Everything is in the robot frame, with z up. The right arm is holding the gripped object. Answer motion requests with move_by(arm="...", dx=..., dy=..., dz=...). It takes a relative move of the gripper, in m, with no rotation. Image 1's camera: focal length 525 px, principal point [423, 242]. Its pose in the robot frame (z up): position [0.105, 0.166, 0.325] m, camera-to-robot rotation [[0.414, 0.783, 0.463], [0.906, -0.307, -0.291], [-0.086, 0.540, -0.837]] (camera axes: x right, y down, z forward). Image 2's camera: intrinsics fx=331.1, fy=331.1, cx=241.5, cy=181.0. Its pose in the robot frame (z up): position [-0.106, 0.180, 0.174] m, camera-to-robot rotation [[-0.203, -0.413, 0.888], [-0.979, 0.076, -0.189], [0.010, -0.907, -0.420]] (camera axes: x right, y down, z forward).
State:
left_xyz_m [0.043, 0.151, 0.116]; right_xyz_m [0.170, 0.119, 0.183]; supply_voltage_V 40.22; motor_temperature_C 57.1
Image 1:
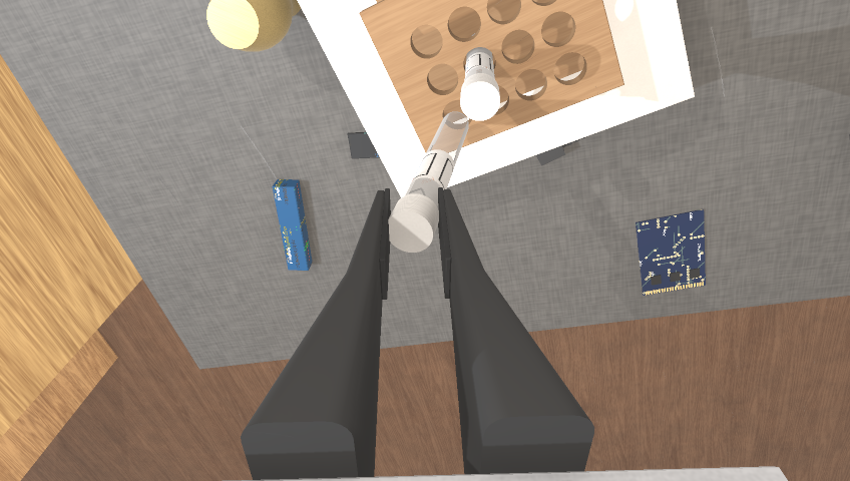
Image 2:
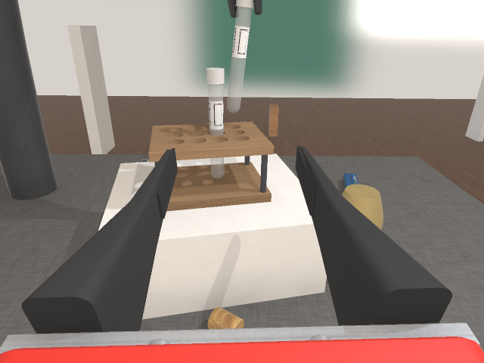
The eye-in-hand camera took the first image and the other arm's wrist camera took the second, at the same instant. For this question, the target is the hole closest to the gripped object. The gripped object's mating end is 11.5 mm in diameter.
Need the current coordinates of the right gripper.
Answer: [0.170, 0.119, 0.183]
